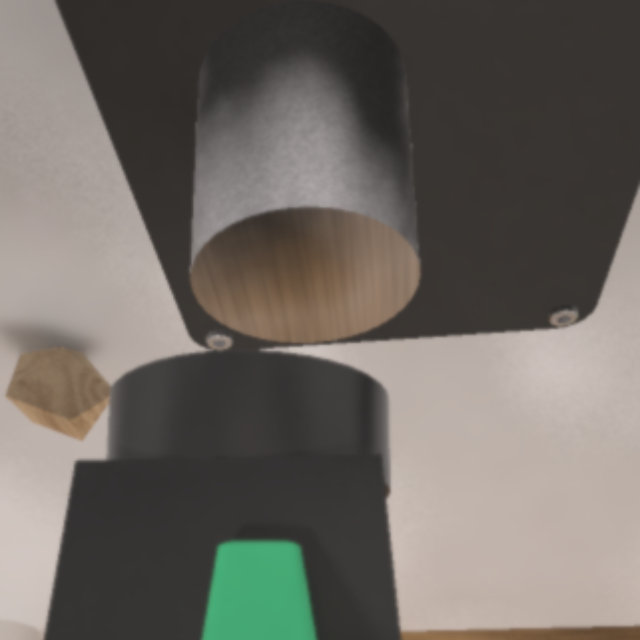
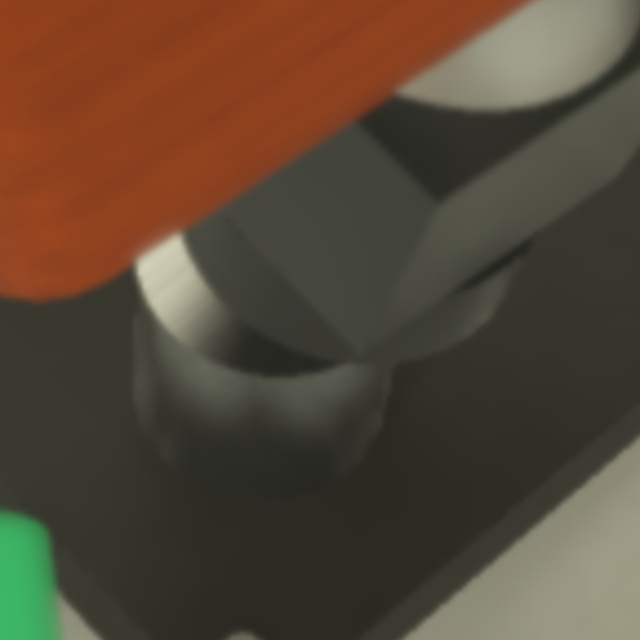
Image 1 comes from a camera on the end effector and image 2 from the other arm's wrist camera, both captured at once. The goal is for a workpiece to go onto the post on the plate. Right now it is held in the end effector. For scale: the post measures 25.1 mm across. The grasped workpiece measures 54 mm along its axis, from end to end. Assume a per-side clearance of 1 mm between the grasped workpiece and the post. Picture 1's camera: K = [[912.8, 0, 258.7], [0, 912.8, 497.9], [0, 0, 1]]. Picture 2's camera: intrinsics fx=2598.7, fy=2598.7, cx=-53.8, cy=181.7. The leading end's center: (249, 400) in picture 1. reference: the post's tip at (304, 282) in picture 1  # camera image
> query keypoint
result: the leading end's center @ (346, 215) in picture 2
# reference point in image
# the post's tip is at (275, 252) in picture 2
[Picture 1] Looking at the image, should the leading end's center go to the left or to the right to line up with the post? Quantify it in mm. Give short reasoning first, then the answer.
Leading end at (249, 400), post at (304, 282)
Gap along the axis ≈ 13.6 mm
Pushed straight on, it lands at (250, 293)
Its miss has a component of 53.8 px to the left
Scale that way ≈ 9.01 px/mm
Offset = 53.8 / 9.01 = 6.0 mm
=> right, 6.0 mm
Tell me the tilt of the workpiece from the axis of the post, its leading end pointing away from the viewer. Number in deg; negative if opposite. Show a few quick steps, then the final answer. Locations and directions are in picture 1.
If it were straight, the workpiece would be seen about 62° from end-on
It's seen about 71° from end-on
Its back end leans 71 - 62 = 9° away from the viewer, so its leading end points toward the viewer
=> -9
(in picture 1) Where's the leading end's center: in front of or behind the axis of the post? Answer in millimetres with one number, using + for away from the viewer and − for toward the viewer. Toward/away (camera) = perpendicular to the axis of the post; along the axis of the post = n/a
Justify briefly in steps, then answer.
Picture 1: leading end at (249, 400), post at (304, 282)
Picture 2: leading end at (346, 215), post at (275, 252)
Let g be the gap along the axis, d the offset away from picture 1's camera, and s the offset to the right in picture 1
s ≈ -6.0 mm
In picture 1 it looks 12.1 mm out along the axis: 0.82 g + 0.57 d + 0.02 s = 12.1
In picture 2 it looks 5.5 mm across the axis (right is positive): 0.74 d - 0.67 s = 5.5
Solving: g = 13.5 mm, d = 2.0 mm
=> 2.0
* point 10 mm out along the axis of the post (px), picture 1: (305, 361)
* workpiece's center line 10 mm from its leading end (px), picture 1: (247, 492)
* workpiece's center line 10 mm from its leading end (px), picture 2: (372, 148)
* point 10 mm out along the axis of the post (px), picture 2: (282, 197)
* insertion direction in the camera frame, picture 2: [0.05, 0.50, 0.86]
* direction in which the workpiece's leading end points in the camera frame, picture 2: [-0.09, 0.56, 0.82]
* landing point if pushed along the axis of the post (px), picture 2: (333, 290)
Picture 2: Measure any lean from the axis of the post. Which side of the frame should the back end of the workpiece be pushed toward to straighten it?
Left
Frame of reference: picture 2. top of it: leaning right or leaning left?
right
